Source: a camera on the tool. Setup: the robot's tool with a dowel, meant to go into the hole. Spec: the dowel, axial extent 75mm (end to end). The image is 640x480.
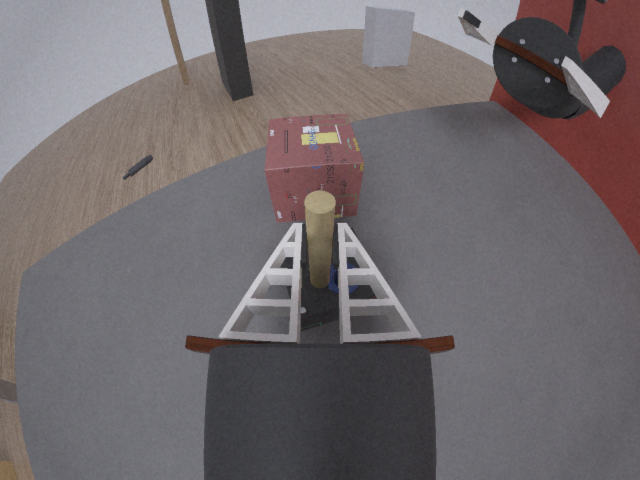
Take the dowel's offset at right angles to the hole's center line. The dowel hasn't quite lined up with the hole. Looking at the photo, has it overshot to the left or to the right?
It has overshot to the left.

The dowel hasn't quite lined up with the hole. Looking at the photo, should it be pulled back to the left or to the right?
It should be pulled back to the right.

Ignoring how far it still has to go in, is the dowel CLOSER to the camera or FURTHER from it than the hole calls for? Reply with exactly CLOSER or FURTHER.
CLOSER

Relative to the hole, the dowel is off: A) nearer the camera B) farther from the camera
A

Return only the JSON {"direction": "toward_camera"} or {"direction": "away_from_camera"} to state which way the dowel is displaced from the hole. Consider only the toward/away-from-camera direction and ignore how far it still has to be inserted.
{"direction": "toward_camera"}
